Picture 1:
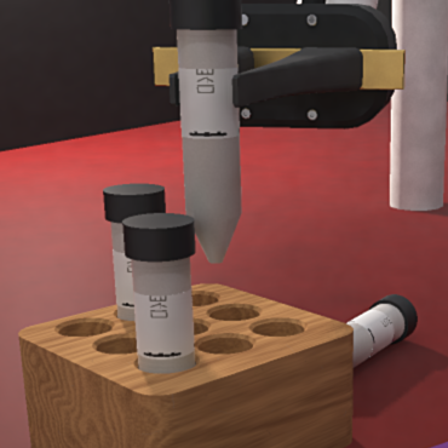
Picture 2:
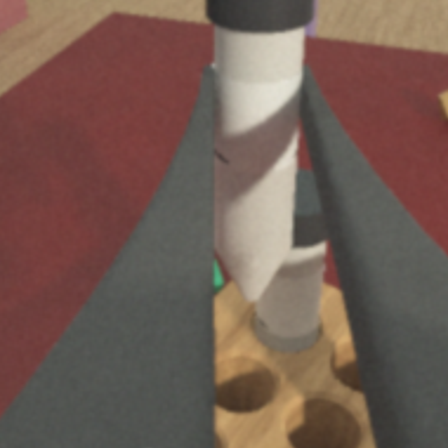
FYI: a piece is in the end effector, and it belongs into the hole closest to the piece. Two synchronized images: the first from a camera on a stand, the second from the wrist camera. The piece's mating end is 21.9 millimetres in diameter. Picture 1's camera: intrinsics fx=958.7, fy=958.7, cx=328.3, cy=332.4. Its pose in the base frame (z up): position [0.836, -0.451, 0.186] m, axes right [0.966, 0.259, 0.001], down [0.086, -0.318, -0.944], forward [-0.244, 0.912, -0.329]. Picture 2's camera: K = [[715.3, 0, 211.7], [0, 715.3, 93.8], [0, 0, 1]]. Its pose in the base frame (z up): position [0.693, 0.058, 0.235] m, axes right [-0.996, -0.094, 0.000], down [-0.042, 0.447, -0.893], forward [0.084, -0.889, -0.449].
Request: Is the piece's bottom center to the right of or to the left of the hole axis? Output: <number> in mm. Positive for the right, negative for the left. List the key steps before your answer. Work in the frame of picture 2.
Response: Bottom at (250, 294), hole at (240, 380)
Gap along the axis ≈ 34.7 mm
Pushed straight in, it lands at (247, 378)
Its miss has a component of 7.7 px to the right
Scale that way ≈ 3.15 px/mm
Offset = 7.7 / 3.15 = 2.4 mm
Answer: 2.4

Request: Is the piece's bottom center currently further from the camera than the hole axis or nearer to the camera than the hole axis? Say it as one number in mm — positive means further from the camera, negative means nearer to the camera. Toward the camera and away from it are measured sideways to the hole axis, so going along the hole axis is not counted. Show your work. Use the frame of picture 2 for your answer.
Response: Picture 2: bottom at (250, 294), hole at (240, 380)
Picture 1: bottom at (215, 261), hole at (225, 343)
Let g be the gap along the axis, d the offset away from picture 2's camera, and s the offset to the right in picture 2
s ≈ 2.4 mm
In picture 2 it looks 23.7 mm out along the axis: 0.66 g + 0.75 d - 0.01 s = 23.7
In picture 1 it looks 32.6 mm out along the axis: 0.94 g - 0.32 d + 0.11 s = 32.6
Solving: g = 34.8 mm, d = 1.0 mm
Answer: 1.0

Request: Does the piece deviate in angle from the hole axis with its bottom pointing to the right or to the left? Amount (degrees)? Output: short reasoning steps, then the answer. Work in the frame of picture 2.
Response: Bottom at (250, 294)
50 mm back along its center line: (255, 150)
If it were straight, that would be at (255, 150)
The difference has a component of 0.0 px to the left
At about 3.77 px/mm, that's 0.0 / 3.77 = 0.0 mm
Its tail end leans asin(0.0 / 50) = 0° that way
Answer: 0 degrees

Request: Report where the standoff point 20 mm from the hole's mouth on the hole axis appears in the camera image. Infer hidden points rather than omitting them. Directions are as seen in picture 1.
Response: (223, 296)

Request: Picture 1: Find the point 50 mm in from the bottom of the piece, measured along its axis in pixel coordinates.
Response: (210, 134)

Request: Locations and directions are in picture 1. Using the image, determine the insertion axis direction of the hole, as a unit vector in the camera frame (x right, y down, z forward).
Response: [0.00, 0.94, 0.33]

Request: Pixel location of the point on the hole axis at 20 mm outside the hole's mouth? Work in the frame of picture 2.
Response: (241, 333)

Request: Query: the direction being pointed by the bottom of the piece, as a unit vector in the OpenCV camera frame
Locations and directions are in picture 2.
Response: [0.00, 0.89, 0.45]

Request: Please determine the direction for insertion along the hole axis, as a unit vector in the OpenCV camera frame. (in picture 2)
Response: [0.00, 0.89, 0.45]

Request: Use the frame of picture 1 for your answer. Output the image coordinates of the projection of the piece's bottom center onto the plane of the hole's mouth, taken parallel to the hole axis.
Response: (219, 343)

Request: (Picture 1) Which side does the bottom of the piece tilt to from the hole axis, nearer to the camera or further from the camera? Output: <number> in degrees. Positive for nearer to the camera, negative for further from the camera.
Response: 0
